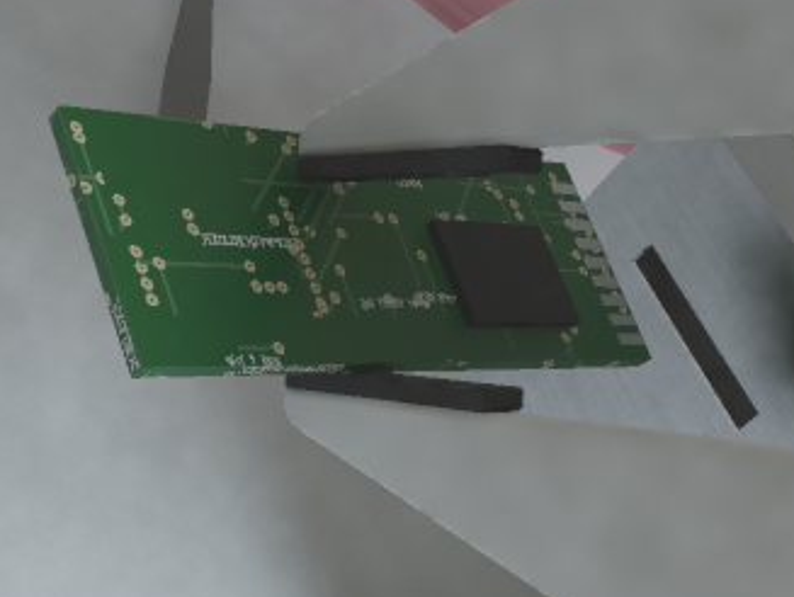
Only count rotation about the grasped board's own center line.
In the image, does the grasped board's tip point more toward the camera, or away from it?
away
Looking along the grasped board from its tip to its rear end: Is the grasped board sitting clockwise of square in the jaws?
yes
